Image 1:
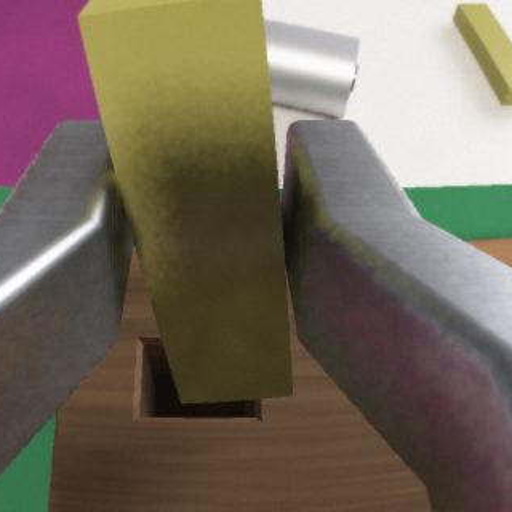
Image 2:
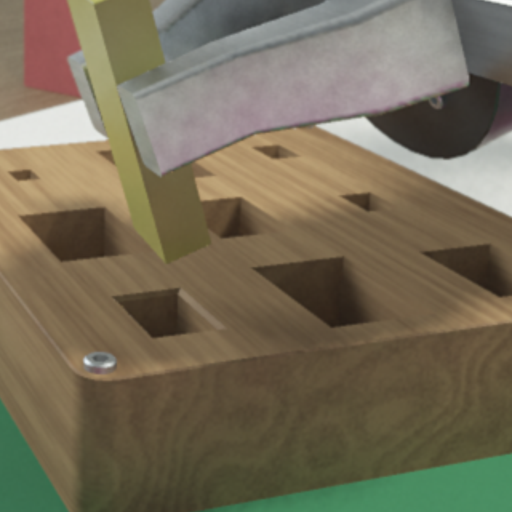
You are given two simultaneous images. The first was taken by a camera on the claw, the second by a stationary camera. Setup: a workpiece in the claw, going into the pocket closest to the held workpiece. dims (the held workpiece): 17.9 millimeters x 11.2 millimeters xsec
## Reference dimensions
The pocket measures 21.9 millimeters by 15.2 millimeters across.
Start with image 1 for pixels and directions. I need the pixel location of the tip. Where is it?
[236, 374]
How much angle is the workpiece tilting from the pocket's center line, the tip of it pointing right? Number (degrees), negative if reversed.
9
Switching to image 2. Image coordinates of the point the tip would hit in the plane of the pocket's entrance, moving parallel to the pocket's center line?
[169, 298]
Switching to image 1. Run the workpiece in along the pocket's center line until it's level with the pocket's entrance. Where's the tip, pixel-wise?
[233, 396]
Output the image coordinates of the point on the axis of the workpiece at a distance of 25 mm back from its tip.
[218, 266]
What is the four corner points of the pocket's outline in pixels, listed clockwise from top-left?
[142, 342], [253, 342], [256, 416], [138, 415]
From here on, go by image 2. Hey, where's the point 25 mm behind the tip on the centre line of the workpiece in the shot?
[146, 143]
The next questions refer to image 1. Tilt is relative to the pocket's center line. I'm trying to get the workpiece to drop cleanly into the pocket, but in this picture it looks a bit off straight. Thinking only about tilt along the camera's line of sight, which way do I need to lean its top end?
Toward the camera
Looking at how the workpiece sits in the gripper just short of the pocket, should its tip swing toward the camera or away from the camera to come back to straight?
Its tip should swing 19° away from the camera.
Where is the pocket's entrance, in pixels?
[197, 379]
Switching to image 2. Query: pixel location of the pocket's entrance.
[167, 311]
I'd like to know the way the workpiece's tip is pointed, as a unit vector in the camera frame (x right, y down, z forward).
[0.28, 0.83, 0.49]
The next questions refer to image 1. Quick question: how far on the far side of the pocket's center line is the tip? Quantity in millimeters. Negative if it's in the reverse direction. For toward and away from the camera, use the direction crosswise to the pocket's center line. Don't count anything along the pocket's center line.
-3
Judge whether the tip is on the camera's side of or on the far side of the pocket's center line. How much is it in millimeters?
3 mm to the camera's side
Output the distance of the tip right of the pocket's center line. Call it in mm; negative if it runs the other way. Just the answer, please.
7
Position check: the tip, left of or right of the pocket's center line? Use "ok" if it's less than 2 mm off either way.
right
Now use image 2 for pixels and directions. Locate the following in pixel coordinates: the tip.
[172, 236]
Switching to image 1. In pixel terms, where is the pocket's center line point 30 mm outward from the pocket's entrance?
[194, 321]
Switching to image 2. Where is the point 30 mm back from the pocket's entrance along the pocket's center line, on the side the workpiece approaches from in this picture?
[171, 183]
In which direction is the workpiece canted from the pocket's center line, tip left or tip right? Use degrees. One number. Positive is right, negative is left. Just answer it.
14
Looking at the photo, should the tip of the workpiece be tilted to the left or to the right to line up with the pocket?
To the left.
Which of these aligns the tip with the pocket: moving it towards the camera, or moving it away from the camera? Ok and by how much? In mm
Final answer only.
8 mm towards
